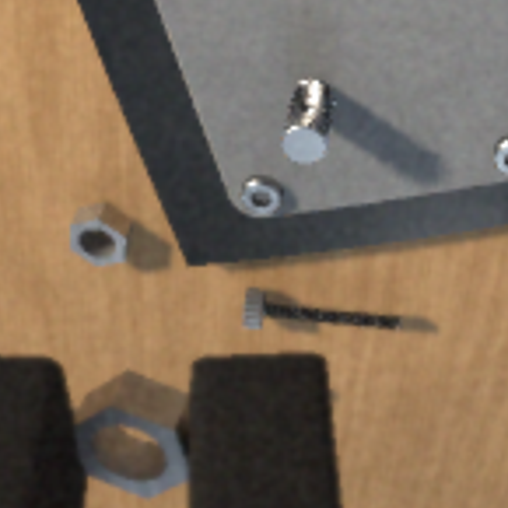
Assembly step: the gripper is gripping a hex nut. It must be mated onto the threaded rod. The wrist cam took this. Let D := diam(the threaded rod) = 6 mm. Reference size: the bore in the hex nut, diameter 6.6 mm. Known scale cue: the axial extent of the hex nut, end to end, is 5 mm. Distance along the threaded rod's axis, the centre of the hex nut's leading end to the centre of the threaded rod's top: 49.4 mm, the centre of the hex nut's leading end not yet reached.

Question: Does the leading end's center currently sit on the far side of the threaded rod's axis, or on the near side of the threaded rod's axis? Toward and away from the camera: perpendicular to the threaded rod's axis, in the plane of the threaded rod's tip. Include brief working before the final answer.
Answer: Leading end at (146, 415), threaded rod at (303, 145)
Gap along the axis ≈ 49.4 mm
Pushed straight on, it lands at (245, 109)
Its miss has a component of 20.8 px to the near side
Scale that way ≈ 6.52 px/mm
Offset = 20.8 / 6.52 = 3.2 mm
Final answer: near side
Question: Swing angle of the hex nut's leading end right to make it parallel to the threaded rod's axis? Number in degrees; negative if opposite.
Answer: -4
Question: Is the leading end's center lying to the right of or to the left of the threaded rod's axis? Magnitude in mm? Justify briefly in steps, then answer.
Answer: Leading end at (146, 415), threaded rod at (303, 145)
Gap along the axis ≈ 49.4 mm
Pushed straight on, it lands at (245, 109)
Its miss has a component of 66.3 px left
Scale that way ≈ 8.1 px/mm
Offset = 66.3 / 8.1 = 8.2 mm
Final answer: left, 8.2 mm
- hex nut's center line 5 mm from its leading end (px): (129, 453)
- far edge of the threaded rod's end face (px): (298, 163)
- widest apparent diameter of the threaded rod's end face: 47 px
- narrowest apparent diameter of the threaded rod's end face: 37 px
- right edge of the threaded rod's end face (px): (326, 151)
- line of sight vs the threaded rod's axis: 36°
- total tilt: 8°
